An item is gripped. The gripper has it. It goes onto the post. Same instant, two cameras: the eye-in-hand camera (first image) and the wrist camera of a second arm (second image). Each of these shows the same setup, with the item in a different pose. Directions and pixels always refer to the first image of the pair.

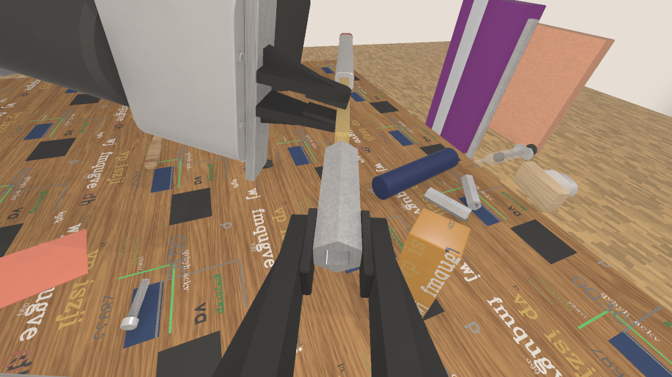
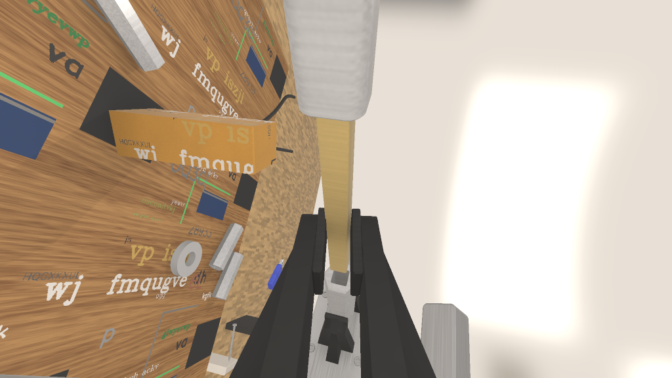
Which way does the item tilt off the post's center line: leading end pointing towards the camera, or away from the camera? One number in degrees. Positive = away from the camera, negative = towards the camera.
0
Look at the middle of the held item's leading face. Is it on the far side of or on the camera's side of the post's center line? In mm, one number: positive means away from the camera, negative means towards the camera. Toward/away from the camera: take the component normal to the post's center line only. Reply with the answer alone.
0.0
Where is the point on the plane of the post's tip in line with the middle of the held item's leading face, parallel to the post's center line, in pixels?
[341, 140]
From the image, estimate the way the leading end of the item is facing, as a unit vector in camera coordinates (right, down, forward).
[0.04, -0.66, 0.75]

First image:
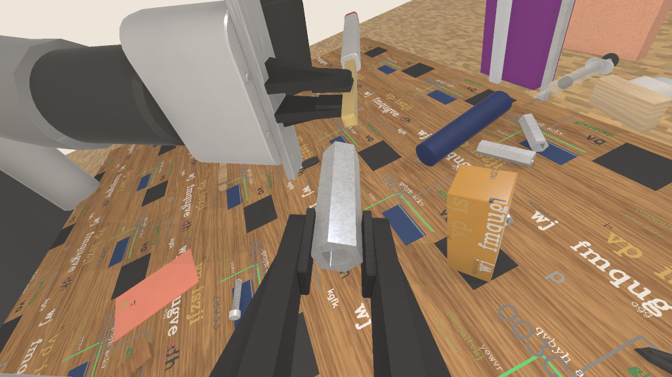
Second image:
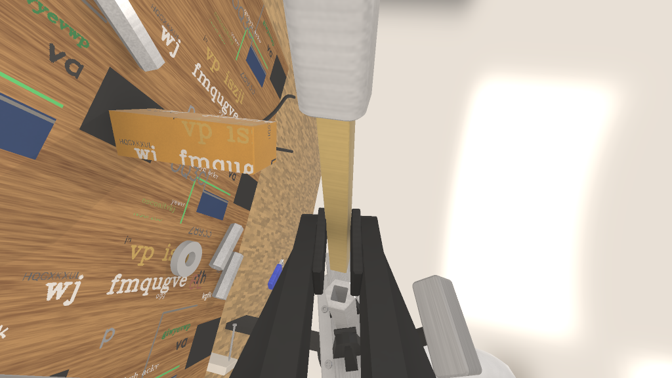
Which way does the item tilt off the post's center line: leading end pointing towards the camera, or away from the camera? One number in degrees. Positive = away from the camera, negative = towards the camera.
4
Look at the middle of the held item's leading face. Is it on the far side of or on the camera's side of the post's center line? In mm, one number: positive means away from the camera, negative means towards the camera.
0.8
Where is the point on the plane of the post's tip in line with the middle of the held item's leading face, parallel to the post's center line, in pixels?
[342, 123]
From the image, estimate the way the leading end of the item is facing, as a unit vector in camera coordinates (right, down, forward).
[0.04, -0.66, 0.75]

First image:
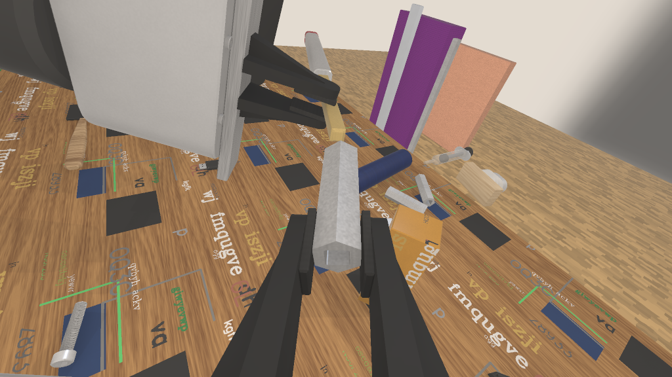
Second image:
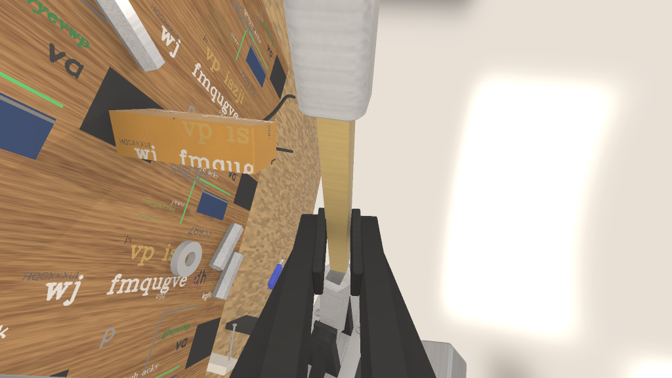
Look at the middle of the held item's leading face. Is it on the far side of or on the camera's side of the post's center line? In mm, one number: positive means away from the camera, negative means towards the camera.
1.8
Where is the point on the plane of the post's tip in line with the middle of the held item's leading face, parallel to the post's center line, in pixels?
[337, 140]
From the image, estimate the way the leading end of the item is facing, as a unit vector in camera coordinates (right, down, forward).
[0.04, -0.66, 0.75]

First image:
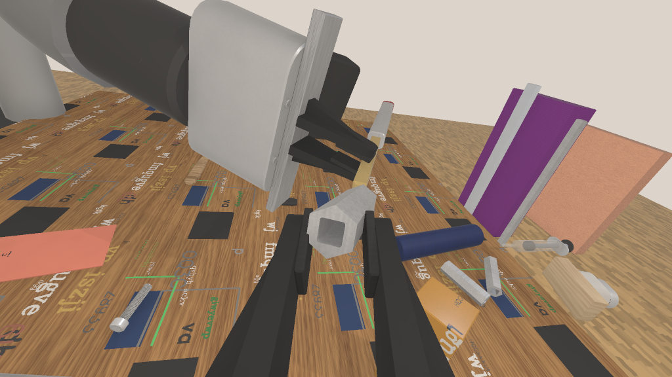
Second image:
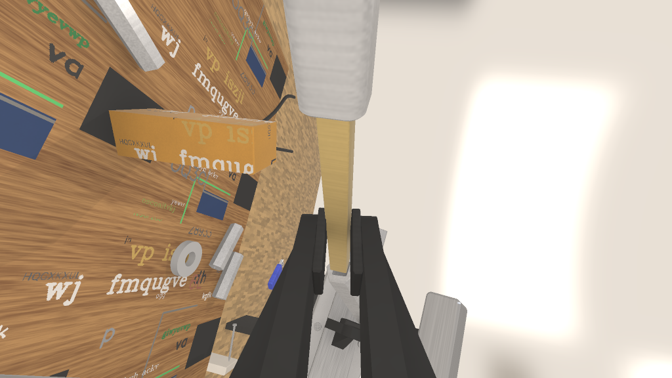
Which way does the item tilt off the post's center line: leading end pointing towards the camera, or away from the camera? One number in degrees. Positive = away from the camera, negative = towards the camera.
20
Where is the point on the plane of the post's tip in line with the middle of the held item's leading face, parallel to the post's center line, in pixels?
[363, 190]
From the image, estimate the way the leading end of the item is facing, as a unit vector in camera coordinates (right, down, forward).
[0.25, -0.13, 0.96]
